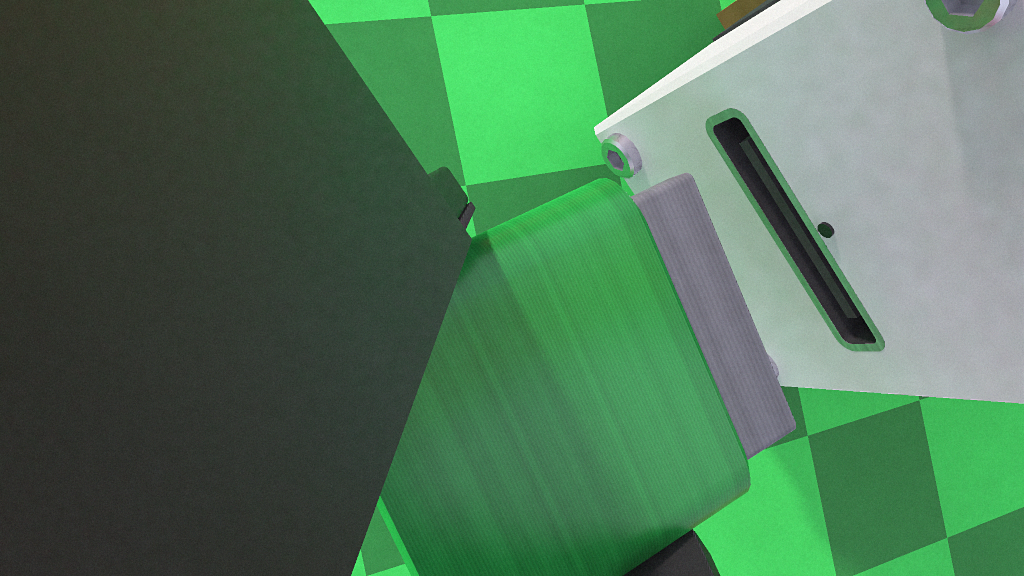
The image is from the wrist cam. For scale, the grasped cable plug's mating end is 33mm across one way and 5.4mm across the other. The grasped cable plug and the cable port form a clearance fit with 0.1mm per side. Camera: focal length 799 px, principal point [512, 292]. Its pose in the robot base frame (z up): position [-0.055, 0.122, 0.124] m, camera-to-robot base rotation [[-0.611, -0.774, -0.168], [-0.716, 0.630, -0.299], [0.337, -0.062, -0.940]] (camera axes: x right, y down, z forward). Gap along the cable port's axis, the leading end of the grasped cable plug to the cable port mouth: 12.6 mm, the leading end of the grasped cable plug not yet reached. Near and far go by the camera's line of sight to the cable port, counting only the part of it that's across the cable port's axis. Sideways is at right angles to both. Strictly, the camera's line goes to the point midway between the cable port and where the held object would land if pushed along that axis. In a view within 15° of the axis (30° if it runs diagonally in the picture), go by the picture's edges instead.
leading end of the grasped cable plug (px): [733, 303]
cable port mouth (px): [794, 235]
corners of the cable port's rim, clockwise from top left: [710, 127], [737, 114], [879, 343], [845, 343]
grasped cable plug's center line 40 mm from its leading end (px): [436, 470]
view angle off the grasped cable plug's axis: 57.9°
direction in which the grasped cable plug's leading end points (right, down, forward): [0.85, -0.42, 0.32]
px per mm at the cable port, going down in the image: 8.2
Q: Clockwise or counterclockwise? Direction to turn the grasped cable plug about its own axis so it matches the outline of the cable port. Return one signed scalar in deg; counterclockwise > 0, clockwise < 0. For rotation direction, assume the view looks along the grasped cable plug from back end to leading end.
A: 1.3
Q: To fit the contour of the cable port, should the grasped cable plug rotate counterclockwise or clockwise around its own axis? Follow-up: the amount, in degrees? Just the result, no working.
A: counterclockwise, 1.3°
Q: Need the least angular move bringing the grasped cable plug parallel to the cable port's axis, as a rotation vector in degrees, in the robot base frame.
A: [0, 0, 11]
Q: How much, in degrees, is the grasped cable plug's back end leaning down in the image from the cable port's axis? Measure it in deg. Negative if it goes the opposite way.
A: -10.0
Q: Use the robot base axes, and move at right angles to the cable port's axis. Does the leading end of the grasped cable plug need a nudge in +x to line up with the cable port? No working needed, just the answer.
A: yes
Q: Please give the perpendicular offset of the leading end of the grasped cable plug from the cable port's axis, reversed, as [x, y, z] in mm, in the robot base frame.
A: [1.3, -0.1, -0.3]
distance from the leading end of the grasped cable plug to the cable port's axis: 1.3 mm
